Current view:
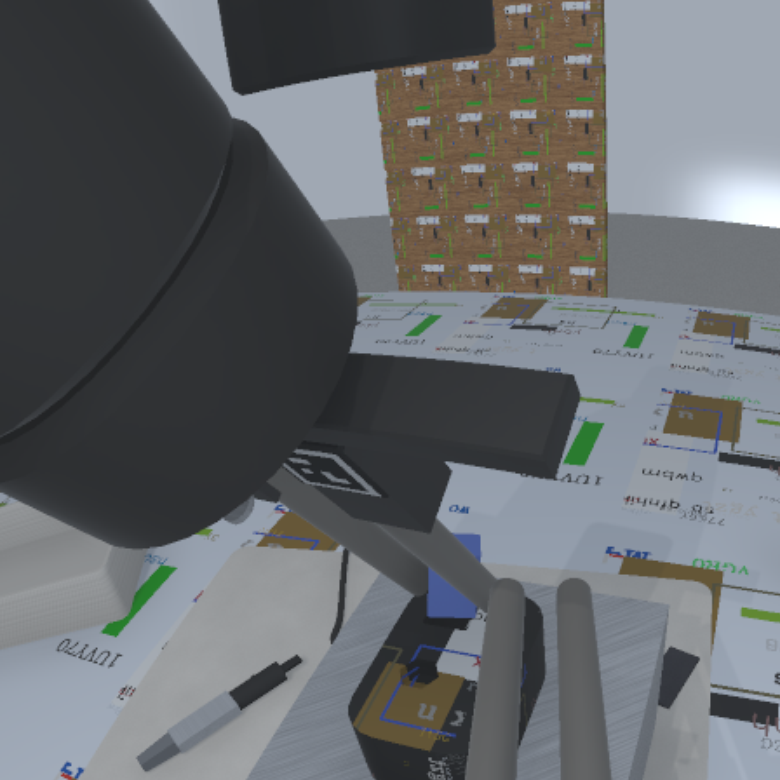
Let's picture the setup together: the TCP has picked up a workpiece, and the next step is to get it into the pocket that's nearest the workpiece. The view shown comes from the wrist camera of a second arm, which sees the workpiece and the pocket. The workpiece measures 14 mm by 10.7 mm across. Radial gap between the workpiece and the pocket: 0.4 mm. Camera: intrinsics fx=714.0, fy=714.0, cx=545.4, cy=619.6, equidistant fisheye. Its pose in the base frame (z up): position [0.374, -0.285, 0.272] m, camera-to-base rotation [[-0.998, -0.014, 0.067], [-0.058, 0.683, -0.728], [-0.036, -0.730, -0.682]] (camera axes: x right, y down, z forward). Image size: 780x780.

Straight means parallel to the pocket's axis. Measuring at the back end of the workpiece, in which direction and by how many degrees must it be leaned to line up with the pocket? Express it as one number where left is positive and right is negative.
+10°
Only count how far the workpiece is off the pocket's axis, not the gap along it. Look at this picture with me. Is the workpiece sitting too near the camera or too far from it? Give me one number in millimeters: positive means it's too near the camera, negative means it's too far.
+6.5 mm
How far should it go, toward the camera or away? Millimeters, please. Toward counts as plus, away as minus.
-6.5 mm
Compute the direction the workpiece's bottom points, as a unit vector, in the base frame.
[0.16, 0.06, -0.99]
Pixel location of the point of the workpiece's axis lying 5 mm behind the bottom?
(452, 592)
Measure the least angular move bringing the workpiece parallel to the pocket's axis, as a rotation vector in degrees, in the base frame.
[-4, 9, 0]
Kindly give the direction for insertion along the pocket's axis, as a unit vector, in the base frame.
[0.00, 0.00, -1.00]
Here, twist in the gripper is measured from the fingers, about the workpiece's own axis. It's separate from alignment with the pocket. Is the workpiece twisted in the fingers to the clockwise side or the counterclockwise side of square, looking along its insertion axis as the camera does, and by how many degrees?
the counterclockwise side, 27 degrees
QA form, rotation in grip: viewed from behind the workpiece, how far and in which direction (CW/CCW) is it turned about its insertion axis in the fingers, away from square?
27° CCW
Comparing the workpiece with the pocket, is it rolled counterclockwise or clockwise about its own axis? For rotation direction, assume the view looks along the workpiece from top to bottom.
Counterclockwise
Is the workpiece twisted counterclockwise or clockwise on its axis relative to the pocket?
Counterclockwise
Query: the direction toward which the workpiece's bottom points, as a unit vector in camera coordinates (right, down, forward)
[-0.13, 0.76, 0.64]
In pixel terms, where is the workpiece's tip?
(451, 605)
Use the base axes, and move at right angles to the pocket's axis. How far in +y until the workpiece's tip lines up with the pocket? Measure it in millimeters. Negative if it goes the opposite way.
-6.1
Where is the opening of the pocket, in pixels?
(450, 614)
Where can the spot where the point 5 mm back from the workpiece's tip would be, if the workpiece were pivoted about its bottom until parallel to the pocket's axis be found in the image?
(449, 592)
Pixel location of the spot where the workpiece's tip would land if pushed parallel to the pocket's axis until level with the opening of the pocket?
(455, 628)
